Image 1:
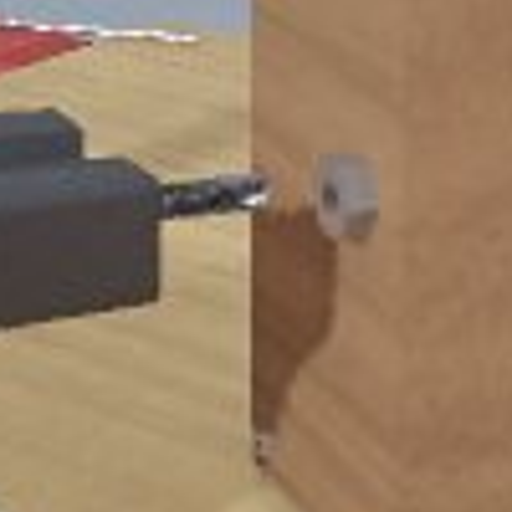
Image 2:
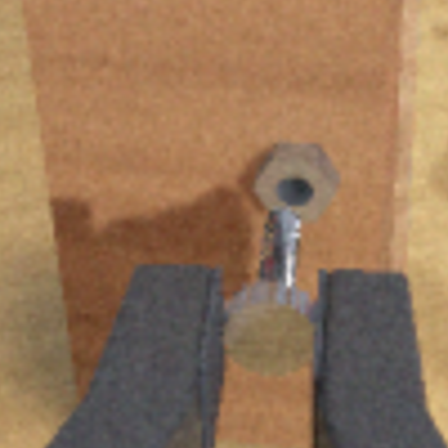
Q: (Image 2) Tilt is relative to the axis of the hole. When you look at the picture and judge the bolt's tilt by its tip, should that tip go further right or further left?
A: The tip should go further right.
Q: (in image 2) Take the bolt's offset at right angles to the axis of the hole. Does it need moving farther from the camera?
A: Yes.
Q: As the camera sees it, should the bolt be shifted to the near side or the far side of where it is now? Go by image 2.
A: the far side
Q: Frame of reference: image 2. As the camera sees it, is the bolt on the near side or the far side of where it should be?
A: the near side
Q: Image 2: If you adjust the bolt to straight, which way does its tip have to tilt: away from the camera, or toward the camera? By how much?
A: Toward the camera, 4 degrees
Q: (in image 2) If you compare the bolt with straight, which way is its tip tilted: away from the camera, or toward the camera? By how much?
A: Away from the camera, 4 degrees
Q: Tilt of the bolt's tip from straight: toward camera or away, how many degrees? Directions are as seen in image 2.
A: Away, 4°
